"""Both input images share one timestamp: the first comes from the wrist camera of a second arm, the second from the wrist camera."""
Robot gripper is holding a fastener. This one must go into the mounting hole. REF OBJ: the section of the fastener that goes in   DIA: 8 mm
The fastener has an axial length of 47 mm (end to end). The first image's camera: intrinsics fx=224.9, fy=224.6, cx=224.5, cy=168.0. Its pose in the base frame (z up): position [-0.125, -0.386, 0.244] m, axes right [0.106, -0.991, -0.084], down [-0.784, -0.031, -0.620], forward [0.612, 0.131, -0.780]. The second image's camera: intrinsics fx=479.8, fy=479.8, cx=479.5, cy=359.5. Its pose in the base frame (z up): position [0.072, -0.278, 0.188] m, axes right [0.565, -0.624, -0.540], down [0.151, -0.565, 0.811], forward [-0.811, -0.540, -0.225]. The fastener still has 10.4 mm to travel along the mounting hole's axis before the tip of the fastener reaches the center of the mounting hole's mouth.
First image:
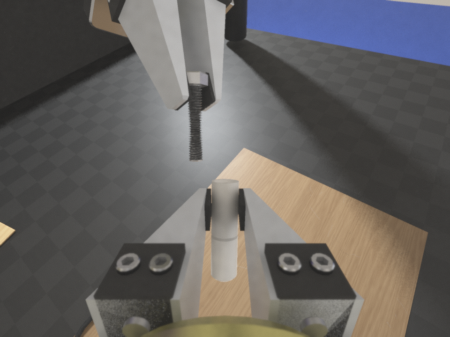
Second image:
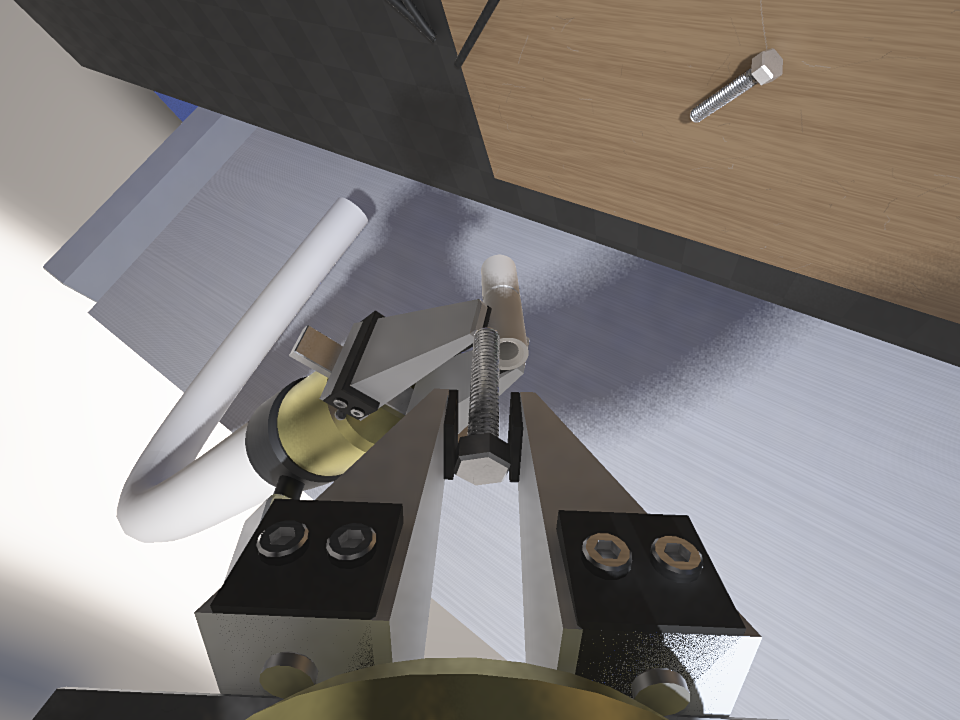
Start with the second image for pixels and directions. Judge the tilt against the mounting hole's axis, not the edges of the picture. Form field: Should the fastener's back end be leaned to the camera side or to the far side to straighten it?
The back end should be leaned 2° to the camera side.

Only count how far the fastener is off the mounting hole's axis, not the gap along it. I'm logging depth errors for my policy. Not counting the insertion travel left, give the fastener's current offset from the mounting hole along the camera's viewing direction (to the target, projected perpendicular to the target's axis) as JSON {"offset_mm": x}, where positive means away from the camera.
{"offset_mm": -17.3}

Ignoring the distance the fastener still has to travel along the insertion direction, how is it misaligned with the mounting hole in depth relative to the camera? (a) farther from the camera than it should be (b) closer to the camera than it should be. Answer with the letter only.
b

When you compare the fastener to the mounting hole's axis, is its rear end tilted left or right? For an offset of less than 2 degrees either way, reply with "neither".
Left

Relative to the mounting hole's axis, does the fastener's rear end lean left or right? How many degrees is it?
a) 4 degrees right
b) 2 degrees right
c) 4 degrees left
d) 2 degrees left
c

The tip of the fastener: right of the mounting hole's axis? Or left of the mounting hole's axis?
Left

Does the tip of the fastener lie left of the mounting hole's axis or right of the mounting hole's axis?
Left
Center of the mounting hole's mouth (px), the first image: [225, 181]
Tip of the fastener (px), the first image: [196, 160]
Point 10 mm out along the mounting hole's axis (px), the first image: [225, 162]
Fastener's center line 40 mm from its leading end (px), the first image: [194, 86]
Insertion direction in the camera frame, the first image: [-0.02, 0.99, 0.11]
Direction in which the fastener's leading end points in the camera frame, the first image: [0.00, 0.98, 0.18]
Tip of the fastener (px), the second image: [486, 336]
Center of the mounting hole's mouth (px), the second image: [506, 354]
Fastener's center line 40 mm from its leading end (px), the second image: [482, 447]
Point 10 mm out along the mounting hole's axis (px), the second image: [508, 374]
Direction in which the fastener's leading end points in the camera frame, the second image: [0.03, -0.71, 0.71]
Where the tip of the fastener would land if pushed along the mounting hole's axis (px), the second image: [485, 315]
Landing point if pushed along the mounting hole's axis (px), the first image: [195, 178]

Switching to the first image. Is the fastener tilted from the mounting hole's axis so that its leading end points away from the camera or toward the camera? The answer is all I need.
Away

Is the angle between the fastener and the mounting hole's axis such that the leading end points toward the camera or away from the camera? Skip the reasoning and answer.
Away
